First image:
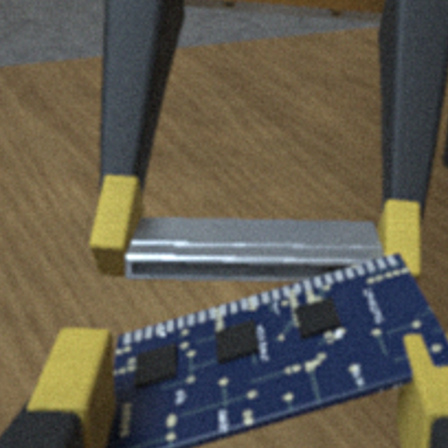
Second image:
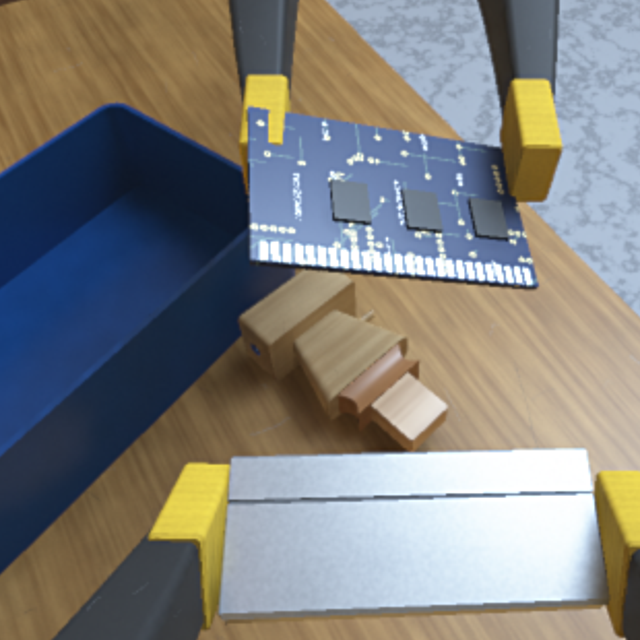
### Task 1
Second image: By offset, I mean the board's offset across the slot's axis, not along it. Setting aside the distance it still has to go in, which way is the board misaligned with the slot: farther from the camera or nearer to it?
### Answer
Nearer
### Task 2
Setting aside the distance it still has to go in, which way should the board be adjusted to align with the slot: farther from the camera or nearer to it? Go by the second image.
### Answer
Farther
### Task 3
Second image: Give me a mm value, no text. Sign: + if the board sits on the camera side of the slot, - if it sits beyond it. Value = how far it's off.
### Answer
9
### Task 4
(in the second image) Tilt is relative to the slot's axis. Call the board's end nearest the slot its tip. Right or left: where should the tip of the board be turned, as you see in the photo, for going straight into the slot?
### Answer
left
